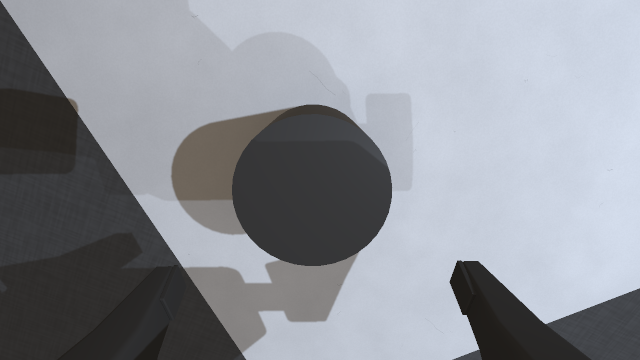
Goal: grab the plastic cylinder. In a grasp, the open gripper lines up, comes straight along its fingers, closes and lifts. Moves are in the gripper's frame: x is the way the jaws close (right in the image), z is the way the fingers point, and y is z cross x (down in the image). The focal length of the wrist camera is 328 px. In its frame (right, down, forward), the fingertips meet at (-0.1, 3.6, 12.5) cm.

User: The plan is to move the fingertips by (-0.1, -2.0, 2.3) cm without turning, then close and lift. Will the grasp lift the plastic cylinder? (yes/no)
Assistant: yes

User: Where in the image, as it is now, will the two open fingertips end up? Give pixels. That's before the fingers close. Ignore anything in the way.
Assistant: (186, 196) and (441, 192)

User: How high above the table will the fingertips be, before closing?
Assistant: 3.8 cm
